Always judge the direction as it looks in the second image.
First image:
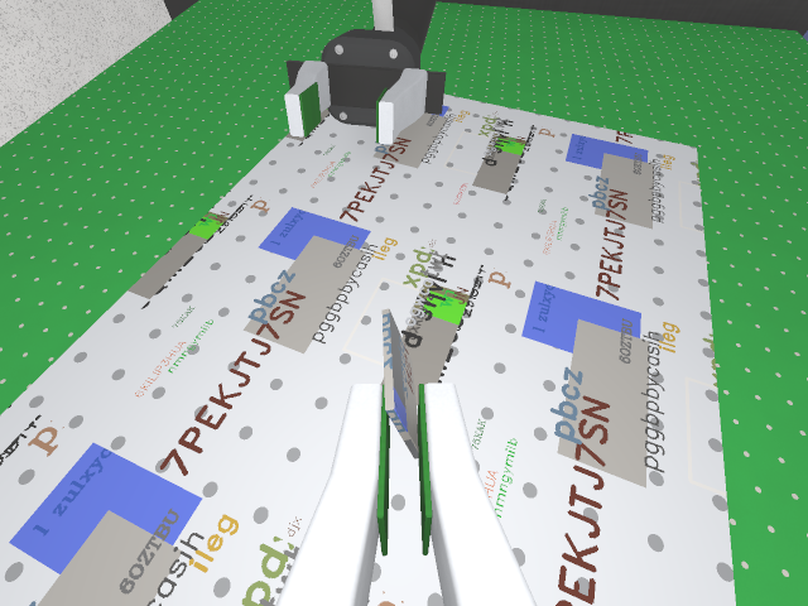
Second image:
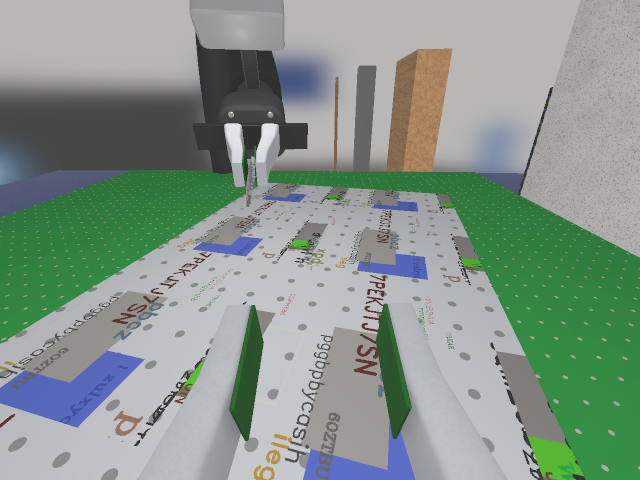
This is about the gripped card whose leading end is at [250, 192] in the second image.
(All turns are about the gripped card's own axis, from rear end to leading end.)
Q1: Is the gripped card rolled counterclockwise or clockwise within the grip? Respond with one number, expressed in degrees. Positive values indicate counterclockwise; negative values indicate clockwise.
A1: -16
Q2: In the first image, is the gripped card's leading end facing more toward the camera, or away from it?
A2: away
